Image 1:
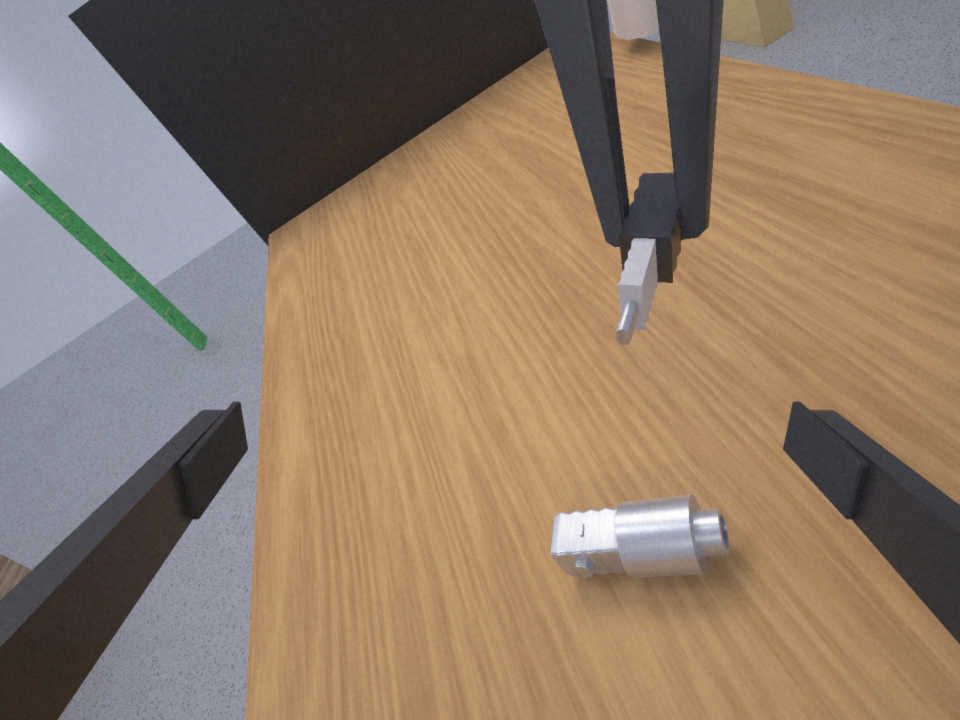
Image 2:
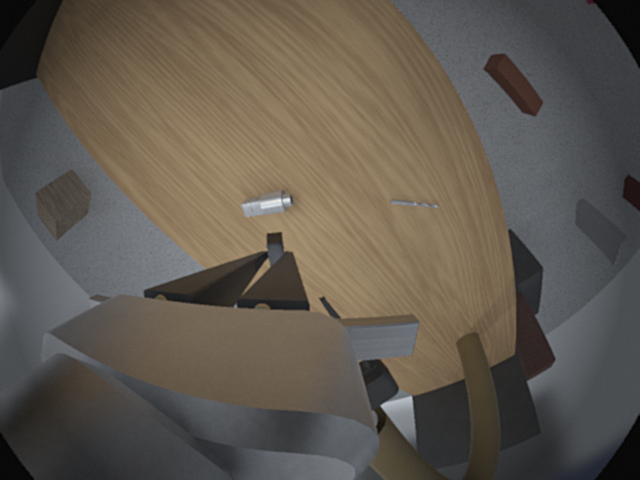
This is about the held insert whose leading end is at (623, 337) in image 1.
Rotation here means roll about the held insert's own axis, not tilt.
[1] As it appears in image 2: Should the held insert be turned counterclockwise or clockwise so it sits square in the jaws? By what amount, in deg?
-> 10° clockwise

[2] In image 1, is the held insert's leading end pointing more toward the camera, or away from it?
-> toward
